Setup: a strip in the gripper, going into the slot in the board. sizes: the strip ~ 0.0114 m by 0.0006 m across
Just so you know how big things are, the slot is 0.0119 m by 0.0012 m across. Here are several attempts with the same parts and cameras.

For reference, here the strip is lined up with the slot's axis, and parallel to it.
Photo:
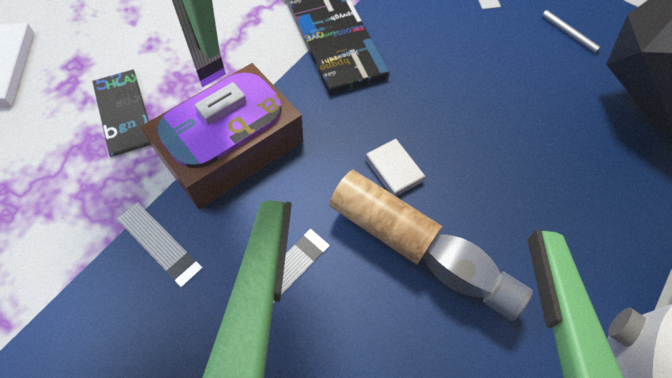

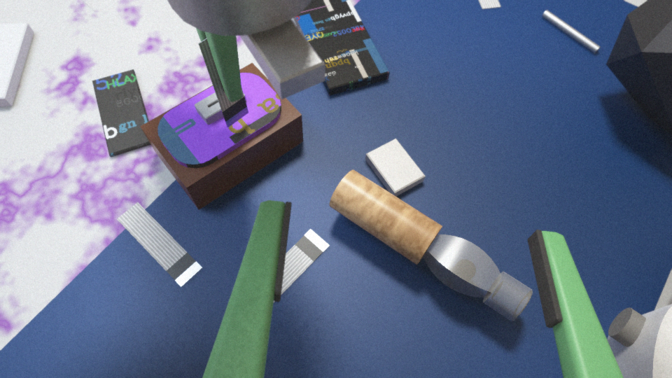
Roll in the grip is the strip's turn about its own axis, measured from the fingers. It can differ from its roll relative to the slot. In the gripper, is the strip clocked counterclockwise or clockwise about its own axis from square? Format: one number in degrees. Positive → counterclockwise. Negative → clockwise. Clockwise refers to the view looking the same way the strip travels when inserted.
14.7
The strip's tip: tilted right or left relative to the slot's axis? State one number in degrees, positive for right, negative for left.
1.3
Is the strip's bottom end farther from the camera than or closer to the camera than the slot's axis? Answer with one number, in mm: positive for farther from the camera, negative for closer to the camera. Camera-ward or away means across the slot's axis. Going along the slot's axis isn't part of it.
-13.1
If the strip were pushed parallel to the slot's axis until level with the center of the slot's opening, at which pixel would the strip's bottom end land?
[238, 120]
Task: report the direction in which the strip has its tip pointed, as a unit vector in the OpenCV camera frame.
[0.02, 0.51, 0.86]

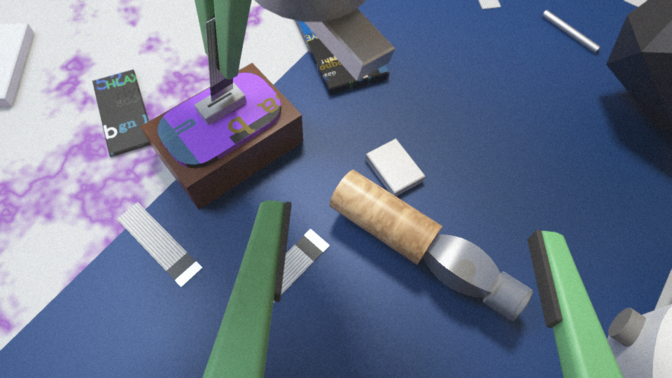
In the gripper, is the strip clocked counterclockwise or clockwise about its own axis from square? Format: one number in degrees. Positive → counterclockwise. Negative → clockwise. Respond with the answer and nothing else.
6.1
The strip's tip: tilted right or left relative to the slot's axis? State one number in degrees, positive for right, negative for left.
-8.3
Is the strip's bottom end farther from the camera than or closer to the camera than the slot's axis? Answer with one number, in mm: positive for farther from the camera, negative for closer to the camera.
-0.8
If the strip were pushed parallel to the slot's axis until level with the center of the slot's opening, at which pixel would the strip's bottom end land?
[223, 100]
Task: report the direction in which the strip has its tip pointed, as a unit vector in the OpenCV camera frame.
[-0.18, 0.41, 0.89]
